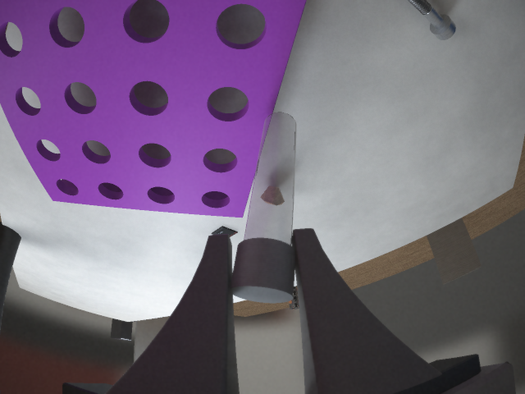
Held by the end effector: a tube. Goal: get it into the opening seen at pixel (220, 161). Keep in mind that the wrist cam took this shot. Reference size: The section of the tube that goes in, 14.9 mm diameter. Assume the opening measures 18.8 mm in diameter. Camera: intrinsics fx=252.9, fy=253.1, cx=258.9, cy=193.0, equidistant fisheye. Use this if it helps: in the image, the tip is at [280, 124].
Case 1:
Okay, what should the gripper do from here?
Swing the tube's rear end 10 degrees right, pivoting on its tip. Move the tube 30.7 mm left and 27.0 mm away from the camera. Then slide it straight in.
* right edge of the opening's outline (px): [237, 160]
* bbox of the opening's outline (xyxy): [203, 148, 237, 172]
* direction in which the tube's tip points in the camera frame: [0.12, -0.79, 0.60]
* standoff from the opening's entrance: 4.2 mm
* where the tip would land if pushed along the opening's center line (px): [279, 118]
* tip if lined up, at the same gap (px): [219, 166]
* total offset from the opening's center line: 40.8 mm
